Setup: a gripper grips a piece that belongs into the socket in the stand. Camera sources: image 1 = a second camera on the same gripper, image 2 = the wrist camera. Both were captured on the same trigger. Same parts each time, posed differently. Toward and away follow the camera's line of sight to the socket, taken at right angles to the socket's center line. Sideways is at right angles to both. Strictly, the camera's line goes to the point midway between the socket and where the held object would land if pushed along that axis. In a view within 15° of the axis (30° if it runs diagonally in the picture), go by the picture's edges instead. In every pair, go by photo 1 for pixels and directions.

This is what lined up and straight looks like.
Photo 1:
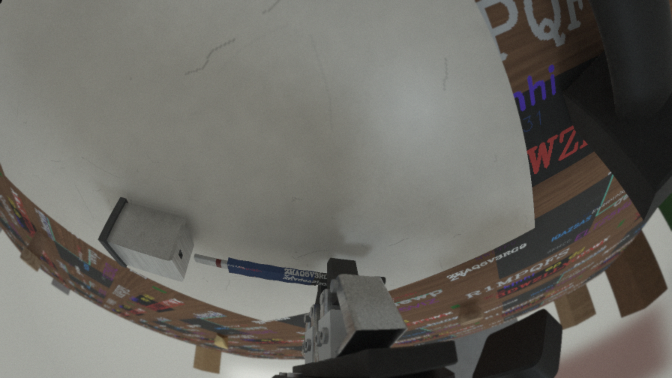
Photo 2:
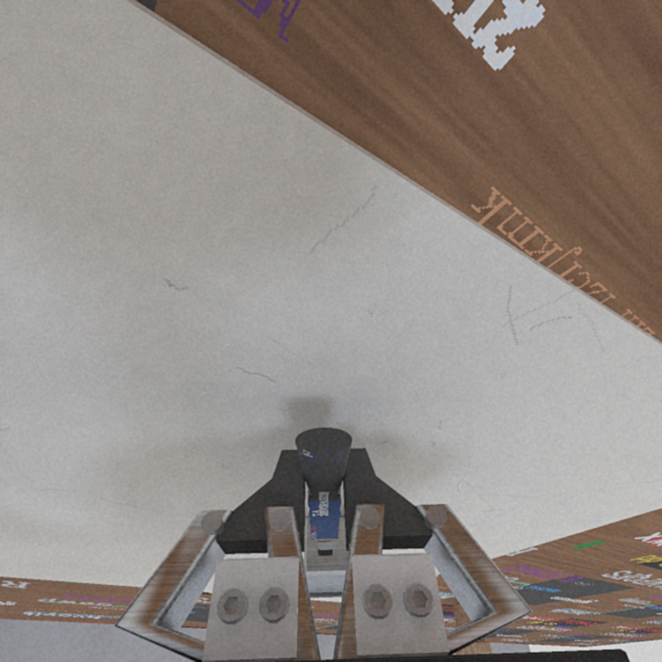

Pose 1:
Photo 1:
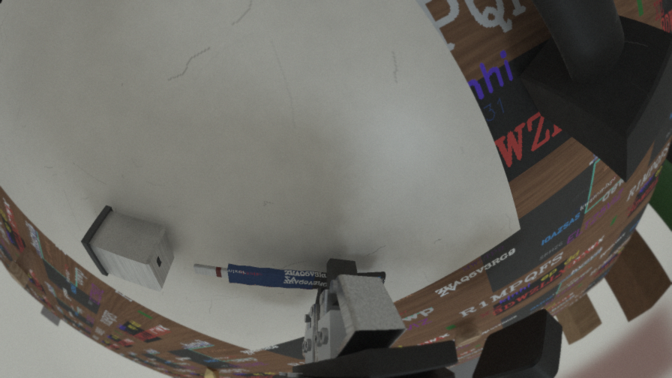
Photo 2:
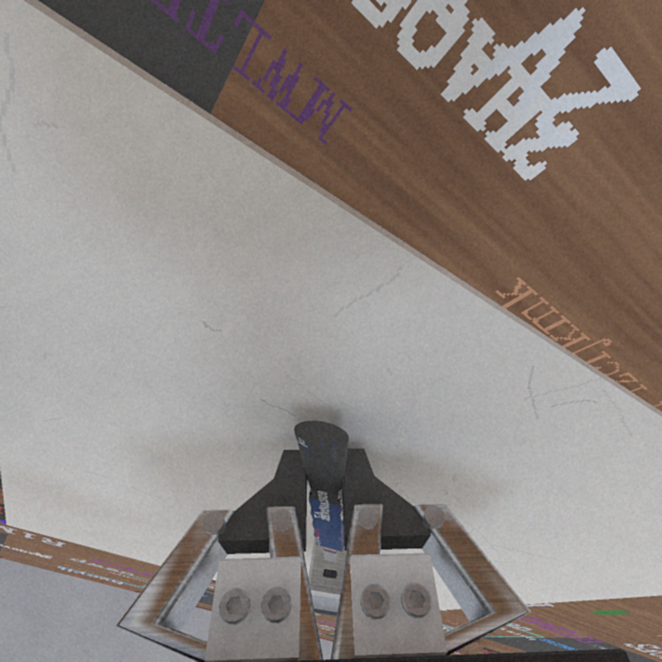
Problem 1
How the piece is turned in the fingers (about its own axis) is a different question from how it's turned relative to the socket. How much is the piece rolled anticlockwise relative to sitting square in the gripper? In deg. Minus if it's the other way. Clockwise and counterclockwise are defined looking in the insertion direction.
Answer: -17

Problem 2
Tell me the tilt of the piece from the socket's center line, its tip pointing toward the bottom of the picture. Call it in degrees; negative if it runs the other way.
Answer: 4

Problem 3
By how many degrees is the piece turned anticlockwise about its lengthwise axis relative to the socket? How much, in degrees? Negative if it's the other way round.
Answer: -7

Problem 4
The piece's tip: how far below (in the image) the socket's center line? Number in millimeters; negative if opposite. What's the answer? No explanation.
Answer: -1
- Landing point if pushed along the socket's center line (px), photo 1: [160, 259]
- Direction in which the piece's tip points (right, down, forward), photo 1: [-0.96, -0.12, -0.26]

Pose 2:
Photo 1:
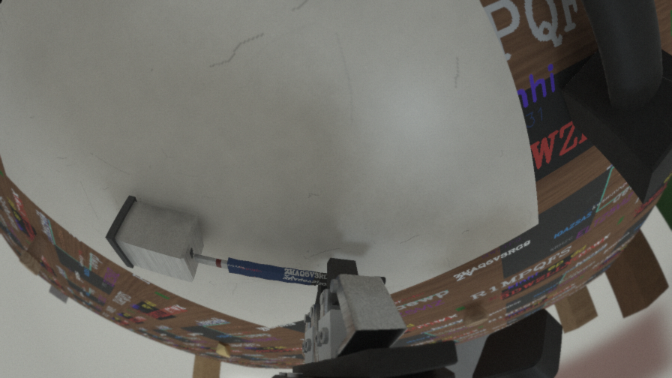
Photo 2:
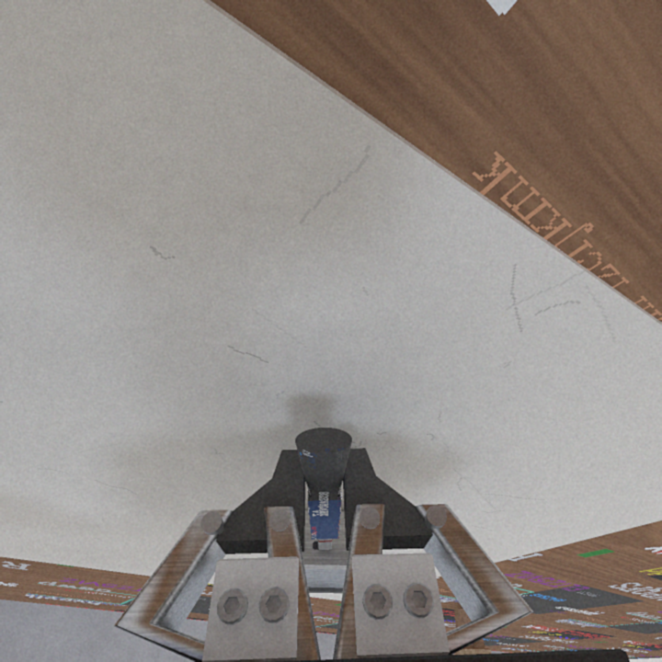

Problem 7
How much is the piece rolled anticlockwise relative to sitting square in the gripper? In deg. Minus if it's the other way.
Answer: 0

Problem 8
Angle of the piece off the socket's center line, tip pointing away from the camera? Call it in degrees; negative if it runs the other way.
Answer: 0

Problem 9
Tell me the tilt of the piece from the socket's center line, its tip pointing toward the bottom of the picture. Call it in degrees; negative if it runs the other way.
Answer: 0

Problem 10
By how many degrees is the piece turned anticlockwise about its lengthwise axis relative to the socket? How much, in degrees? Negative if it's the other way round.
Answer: 2

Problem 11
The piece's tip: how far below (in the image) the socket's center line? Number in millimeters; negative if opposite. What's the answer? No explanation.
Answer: 2
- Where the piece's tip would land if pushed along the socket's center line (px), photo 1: [192, 257]
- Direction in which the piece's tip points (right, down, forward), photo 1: [-0.95, -0.18, -0.24]

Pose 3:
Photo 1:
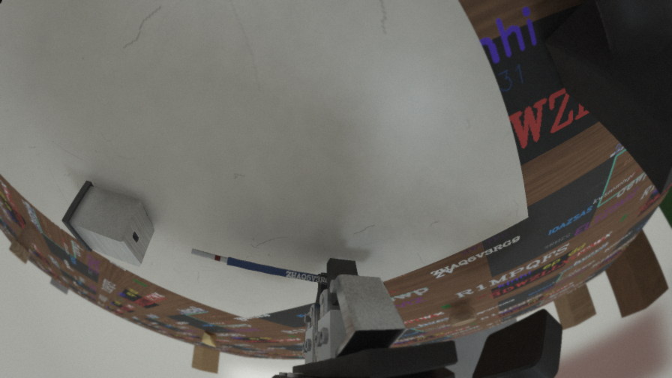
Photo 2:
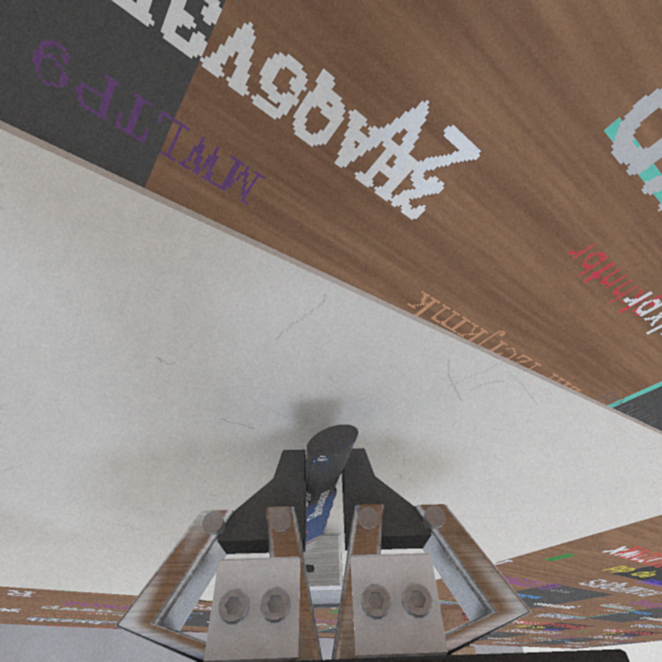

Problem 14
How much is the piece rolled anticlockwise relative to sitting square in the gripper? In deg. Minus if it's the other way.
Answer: 26

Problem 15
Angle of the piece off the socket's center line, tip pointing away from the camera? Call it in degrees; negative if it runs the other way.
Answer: -6

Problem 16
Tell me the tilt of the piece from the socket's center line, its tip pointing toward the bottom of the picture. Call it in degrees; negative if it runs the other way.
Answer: -2

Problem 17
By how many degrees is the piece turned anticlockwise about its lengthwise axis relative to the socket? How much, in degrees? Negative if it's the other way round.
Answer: 26

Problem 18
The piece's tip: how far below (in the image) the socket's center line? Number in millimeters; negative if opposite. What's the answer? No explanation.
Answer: -1
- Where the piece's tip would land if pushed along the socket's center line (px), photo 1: [137, 236]
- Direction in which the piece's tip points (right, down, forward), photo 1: [-0.92, -0.25, -0.32]

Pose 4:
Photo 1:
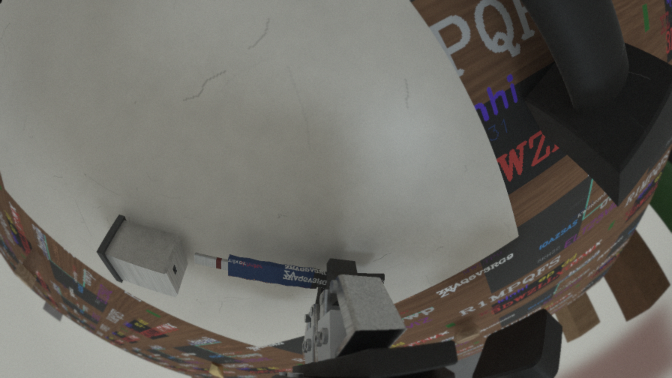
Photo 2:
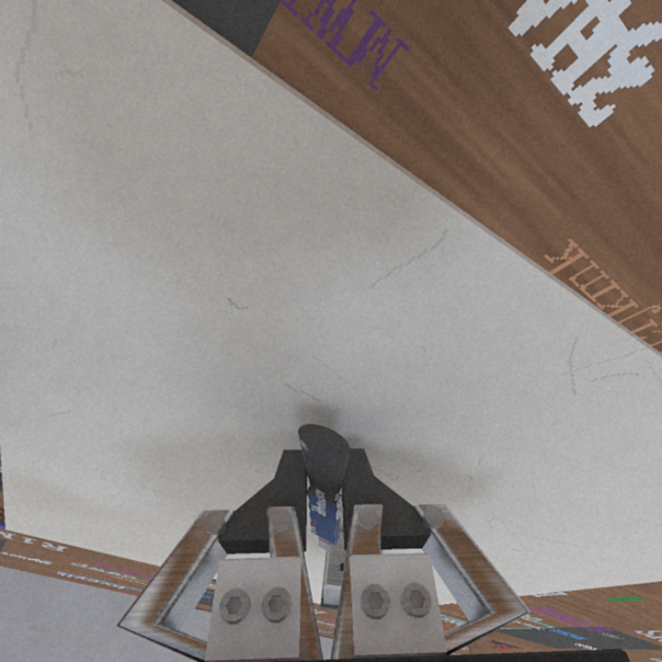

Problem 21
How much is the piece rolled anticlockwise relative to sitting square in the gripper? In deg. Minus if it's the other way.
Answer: -28

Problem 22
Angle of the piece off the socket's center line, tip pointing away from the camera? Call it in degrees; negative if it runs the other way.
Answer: 0

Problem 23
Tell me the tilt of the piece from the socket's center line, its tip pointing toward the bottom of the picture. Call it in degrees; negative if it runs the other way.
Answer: 0

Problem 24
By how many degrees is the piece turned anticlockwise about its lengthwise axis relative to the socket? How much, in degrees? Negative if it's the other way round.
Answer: -20

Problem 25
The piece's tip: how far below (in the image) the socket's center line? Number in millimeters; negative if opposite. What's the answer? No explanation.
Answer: -7
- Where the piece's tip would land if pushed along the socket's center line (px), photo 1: [173, 252]
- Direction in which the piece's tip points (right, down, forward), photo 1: [-0.95, -0.18, -0.24]
